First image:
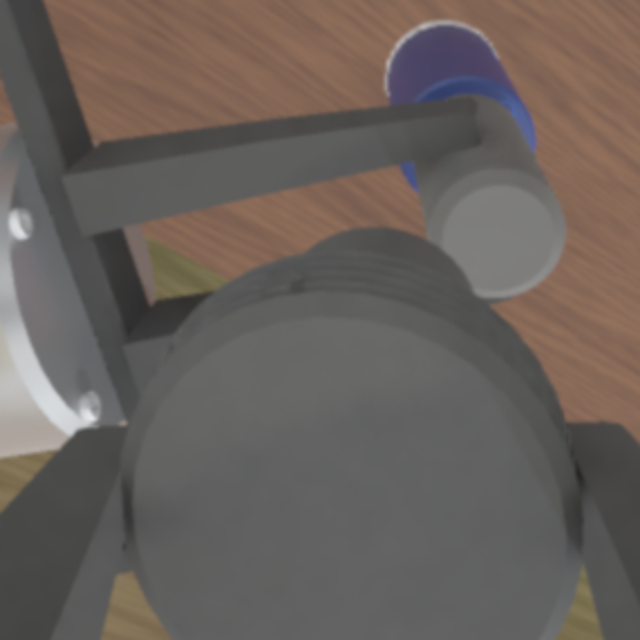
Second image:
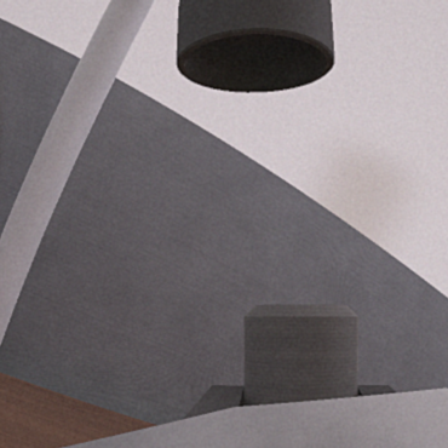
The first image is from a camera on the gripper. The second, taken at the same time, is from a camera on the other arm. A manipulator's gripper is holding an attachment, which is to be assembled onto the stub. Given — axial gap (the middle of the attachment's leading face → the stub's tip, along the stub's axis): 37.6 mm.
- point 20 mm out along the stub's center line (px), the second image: (300, 196)
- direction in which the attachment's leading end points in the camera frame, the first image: [0.09, -0.33, 0.94]
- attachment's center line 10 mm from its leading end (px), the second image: (254, 13)
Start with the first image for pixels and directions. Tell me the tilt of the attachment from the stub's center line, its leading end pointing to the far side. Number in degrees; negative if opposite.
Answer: +1.1
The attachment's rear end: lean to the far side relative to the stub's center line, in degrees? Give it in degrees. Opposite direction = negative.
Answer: -1.1
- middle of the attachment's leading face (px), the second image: (255, 65)
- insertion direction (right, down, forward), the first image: [0.01, -0.33, 0.94]
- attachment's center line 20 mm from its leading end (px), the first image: (366, 398)
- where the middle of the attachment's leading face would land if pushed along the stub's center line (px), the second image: (253, 302)
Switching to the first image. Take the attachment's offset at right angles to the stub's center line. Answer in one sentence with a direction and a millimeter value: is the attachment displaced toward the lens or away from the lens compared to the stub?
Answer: It is displaced 7 mm toward the lens.
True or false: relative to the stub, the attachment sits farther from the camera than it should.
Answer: False
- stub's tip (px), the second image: (300, 305)
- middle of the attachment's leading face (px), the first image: (376, 323)
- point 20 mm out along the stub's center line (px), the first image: (515, 289)
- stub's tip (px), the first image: (498, 238)
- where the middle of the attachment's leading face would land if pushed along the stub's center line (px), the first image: (369, 221)
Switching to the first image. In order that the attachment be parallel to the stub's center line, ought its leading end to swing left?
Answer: yes
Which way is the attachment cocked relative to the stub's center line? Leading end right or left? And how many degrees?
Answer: right, 4.5°
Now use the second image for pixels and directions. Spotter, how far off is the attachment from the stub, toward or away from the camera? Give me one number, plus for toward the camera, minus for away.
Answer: +18 mm
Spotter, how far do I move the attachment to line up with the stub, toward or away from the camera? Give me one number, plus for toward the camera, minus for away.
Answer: -18 mm
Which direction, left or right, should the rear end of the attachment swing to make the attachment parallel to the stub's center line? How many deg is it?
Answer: right, 1.3°
